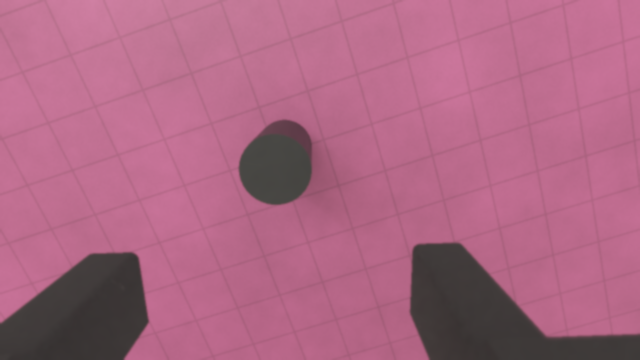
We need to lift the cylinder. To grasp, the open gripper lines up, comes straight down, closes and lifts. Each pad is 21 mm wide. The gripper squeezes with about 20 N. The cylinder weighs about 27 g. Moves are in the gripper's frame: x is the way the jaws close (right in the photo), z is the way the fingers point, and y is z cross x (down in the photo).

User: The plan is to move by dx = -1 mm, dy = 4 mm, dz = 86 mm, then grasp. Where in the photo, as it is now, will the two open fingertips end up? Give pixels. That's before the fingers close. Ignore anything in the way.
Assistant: (222, 200) and (362, 196)

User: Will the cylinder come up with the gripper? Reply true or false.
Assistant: false

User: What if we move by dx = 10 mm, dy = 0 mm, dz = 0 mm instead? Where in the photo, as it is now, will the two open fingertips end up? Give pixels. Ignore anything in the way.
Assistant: (186, 286) and (449, 278)

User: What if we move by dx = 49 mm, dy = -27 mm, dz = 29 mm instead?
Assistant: (333, 155) and (547, 149)
